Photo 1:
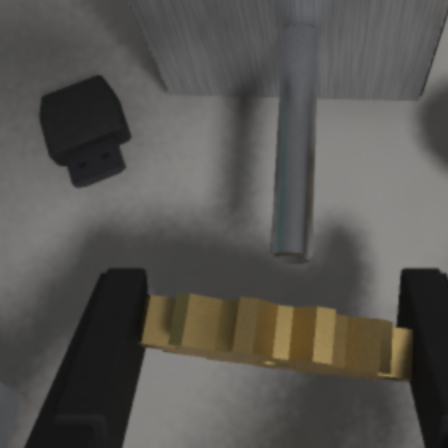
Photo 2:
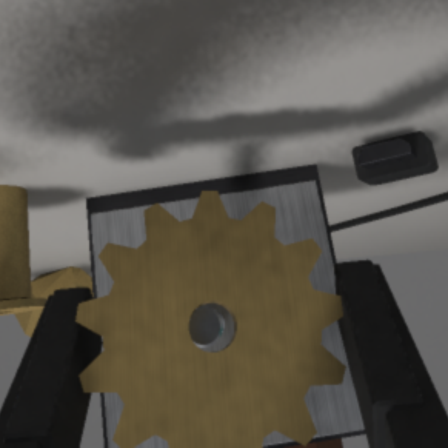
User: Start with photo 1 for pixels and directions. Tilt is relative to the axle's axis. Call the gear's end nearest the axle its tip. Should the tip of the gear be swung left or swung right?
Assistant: It should be swung left.

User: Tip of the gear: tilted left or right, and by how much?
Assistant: Right by 4°

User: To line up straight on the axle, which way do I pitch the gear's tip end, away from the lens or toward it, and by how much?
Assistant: Away from the lens, 2°

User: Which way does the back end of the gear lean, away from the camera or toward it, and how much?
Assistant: Away from the camera, 2 degrees.

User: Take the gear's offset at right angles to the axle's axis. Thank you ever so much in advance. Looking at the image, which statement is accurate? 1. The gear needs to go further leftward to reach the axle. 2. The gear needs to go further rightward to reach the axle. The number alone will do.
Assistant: 2

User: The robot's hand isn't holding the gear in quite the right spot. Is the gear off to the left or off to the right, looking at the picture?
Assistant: It's off to the left.
